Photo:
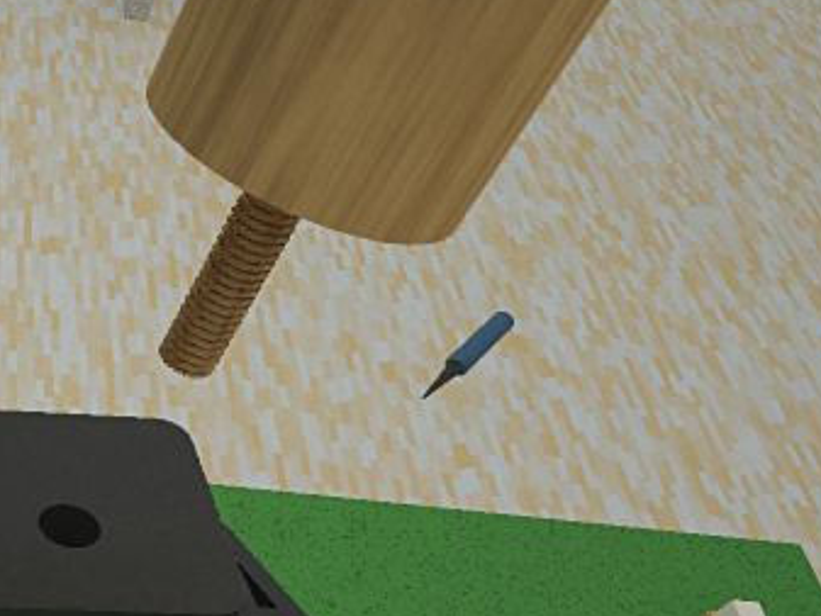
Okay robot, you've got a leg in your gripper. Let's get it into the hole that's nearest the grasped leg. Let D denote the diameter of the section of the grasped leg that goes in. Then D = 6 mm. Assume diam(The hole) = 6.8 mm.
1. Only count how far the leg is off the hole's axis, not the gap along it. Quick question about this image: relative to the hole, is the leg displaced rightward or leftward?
It's displaced rightward.
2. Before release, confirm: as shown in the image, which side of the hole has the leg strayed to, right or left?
Right
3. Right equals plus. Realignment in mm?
-6.3 mm
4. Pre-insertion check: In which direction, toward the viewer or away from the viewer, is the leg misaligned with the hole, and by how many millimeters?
Away from the viewer, 8.1 mm
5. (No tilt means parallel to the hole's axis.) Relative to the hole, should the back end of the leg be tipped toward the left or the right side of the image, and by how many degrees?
Toward the left side, 10 degrees
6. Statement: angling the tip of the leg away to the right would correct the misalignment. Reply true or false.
true
